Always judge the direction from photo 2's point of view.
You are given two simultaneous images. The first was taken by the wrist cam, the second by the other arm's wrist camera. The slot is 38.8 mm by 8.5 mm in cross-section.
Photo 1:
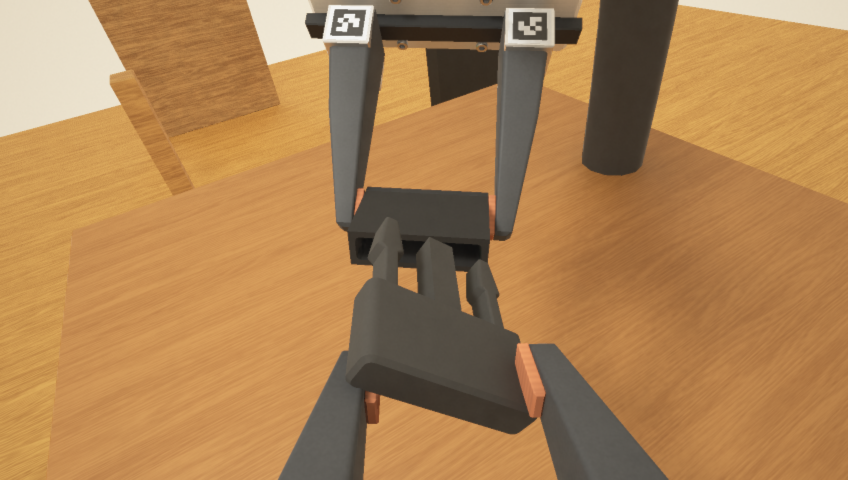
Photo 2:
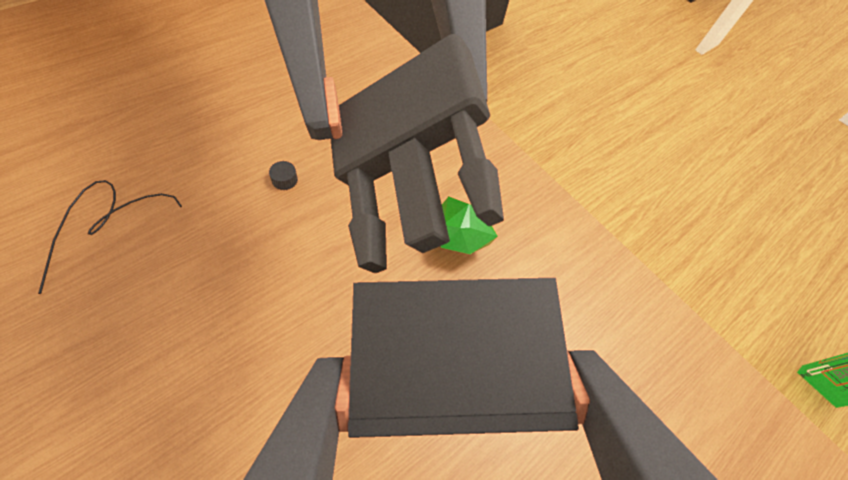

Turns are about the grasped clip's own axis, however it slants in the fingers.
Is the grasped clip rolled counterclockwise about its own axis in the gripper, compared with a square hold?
Yes
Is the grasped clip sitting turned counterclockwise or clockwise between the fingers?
Counterclockwise
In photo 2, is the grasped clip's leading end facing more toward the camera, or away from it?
Toward
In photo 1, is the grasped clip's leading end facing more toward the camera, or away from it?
Away
